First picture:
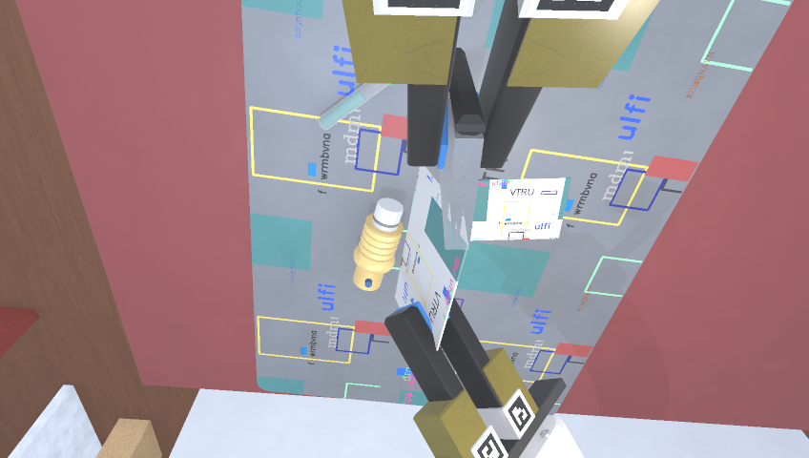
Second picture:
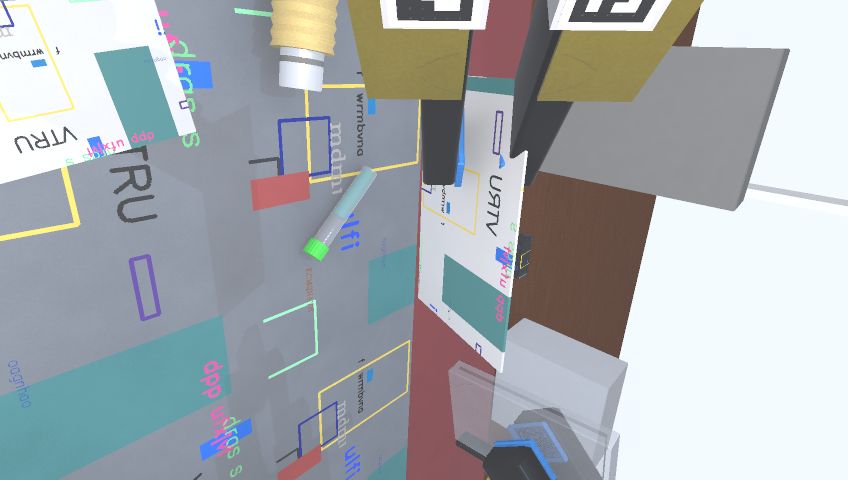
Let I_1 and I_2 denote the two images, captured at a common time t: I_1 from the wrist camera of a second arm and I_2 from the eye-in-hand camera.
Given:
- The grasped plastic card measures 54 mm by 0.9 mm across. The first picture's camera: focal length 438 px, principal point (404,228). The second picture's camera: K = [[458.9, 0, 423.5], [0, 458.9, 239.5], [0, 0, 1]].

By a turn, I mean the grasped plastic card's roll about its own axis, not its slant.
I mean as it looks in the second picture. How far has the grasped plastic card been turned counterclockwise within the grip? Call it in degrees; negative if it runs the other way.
30

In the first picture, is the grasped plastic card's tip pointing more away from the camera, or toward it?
toward

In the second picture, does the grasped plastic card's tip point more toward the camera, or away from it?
away
